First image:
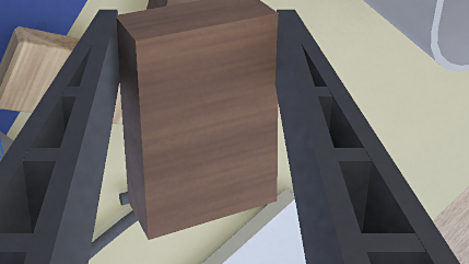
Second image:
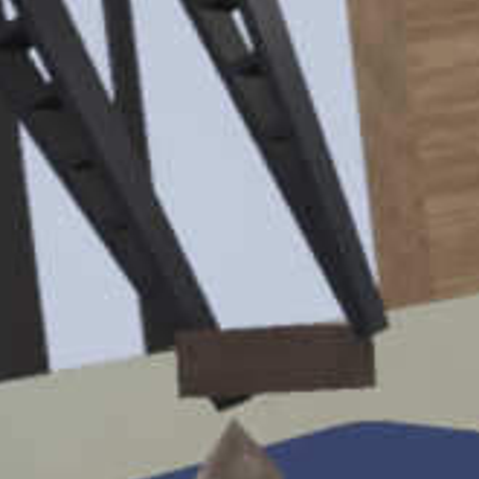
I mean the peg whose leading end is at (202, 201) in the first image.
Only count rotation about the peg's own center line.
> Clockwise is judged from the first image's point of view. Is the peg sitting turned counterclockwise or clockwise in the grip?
Counterclockwise
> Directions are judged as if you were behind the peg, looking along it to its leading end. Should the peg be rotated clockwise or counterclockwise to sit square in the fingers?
Clockwise
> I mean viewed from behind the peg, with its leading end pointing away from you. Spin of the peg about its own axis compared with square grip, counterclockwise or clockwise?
Counterclockwise
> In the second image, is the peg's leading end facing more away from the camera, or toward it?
Toward
